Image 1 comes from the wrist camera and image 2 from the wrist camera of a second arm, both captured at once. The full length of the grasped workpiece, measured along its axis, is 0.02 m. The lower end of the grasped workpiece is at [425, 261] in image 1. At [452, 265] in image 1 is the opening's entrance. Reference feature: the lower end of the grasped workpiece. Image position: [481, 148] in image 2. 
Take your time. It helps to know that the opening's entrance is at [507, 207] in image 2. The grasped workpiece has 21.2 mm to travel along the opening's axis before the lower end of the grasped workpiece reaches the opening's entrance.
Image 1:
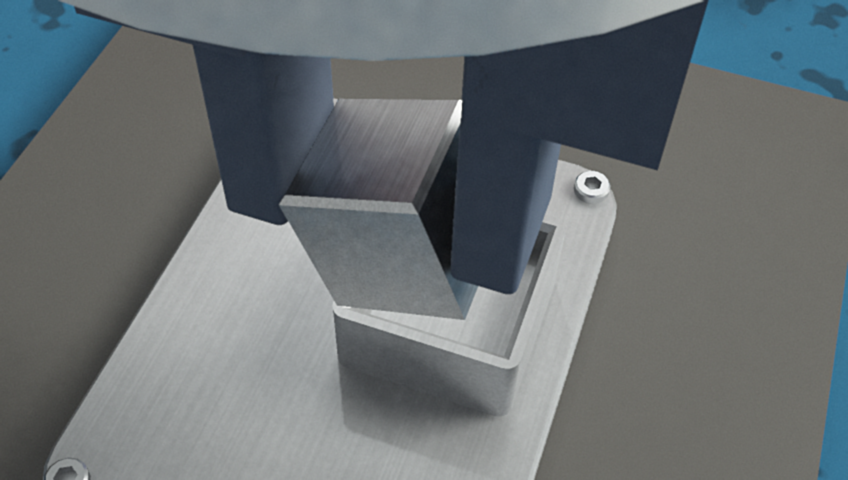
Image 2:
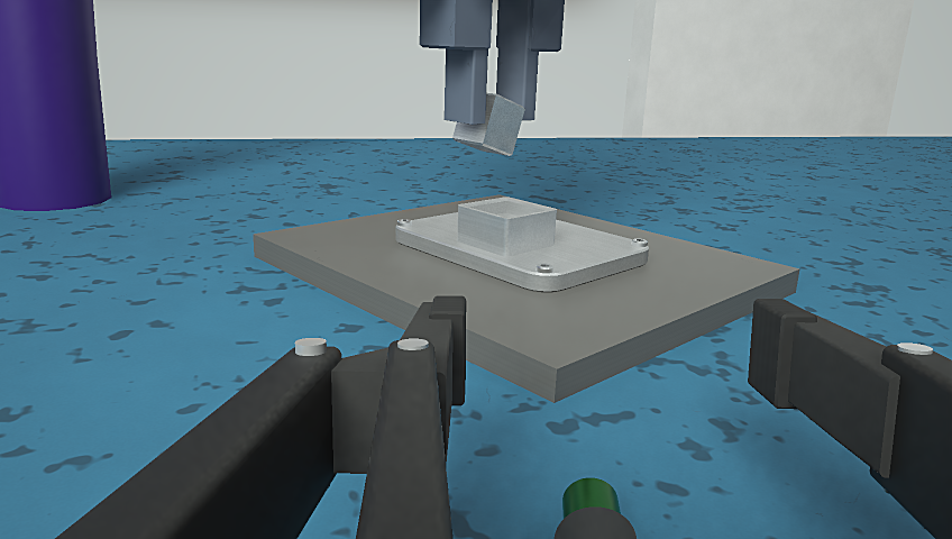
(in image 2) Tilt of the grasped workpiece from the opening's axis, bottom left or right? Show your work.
Bottom at [481, 148]
20 mm back along its center line: [495, 99]
If it were straight, that would be at [483, 97]
The difference has a component of 11.3 px right
At about 2.54 px/mm, that's 11.3 / 2.54 = 4.4 mm
Its rear end leans asin(4.4 / 20) = 13° that way, so its bottom points left
Final answer: left
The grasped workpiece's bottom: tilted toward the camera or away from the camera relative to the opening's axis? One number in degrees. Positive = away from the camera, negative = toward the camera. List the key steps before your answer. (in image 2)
If it were straight, the grasped workpiece would be seen about 82° from end-on
It's seen about 95° from end-on
Its rear end leans 95 - 82 = 13° away from the camera, so its bottom points toward the camera
Final answer: -13
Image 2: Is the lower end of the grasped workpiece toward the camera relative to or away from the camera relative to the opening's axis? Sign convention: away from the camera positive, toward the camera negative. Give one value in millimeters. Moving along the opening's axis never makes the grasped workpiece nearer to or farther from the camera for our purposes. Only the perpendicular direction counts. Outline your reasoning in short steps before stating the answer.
Image 2: bottom at [481, 148], opening at [507, 207]
Image 1: bottom at [425, 261], opening at [452, 265]
Let g be the gap along the axis, d the offset away from image 2's camera, and s the offset to the right in image 2
s ≈ -11.2 mm
In image 2 it looks 22.8 mm out along the axis: 0.98 g + 0.22 d = 22.8
In image 1 it looks -3.5 mm across the axis (right is positive): -0.87 d - 0.49 s = -3.5
Solving: g = 20.9 mm, d = 10.3 mm
Final answer: +10.3
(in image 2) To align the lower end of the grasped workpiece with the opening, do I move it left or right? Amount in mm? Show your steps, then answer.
Bottom at [481, 148], opening at [507, 207]
Gap along the axis ≈ 21.2 mm
Pushed straight in, it lands at [479, 200]
Its miss has a component of 27.8 px left
Scale that way ≈ 2.49 px/mm
Offset = 27.8 / 2.49 = 11.2 mm
Final answer: right, 11.2 mm
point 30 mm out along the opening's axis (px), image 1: [461, 130]
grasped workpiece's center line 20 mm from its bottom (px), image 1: [373, 149]
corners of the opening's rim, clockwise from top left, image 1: [406, 188], [548, 229], [504, 352], [350, 304]
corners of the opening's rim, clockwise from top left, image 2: [465, 205], [507, 198], [549, 209], [507, 217]
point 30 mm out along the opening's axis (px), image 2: [511, 130]
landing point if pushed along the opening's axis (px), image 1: [422, 347]
